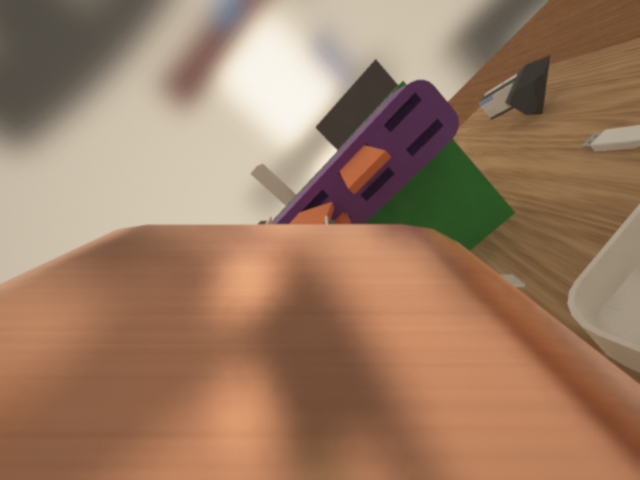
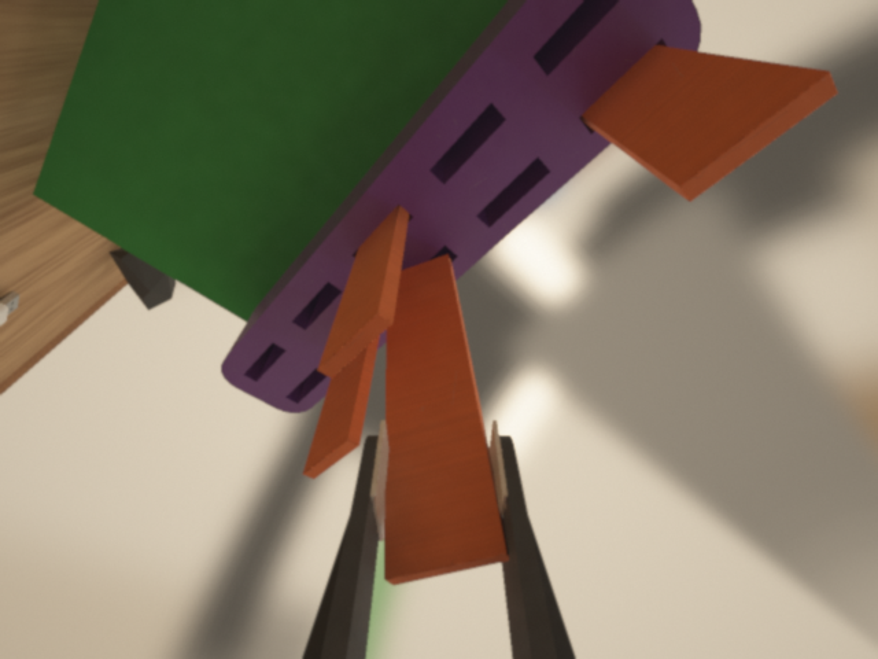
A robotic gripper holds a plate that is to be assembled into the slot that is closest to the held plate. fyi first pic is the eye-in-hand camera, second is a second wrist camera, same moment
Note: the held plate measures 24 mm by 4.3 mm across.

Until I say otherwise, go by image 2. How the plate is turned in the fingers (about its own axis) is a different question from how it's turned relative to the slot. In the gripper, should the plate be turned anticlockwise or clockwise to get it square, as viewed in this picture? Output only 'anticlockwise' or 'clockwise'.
clockwise
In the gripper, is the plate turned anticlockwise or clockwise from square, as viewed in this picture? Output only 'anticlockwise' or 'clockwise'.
anticlockwise
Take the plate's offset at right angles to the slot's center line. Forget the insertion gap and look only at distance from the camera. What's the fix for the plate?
Move it away from the camera.
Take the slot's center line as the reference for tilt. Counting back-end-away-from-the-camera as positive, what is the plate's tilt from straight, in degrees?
4 degrees
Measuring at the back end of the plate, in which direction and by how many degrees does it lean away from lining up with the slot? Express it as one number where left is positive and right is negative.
-5°
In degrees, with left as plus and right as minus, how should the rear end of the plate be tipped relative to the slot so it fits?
+5°
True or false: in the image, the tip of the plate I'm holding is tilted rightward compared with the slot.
False
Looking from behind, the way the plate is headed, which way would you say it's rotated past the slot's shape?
Clockwise.
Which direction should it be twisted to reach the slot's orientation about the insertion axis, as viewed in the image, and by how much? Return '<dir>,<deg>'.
counterclockwise,27
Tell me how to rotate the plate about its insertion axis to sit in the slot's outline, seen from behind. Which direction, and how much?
Counterclockwise, 27 degrees
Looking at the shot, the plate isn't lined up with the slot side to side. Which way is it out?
Left
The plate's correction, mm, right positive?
3.0 mm
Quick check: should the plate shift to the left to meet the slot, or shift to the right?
It should shift to the right.
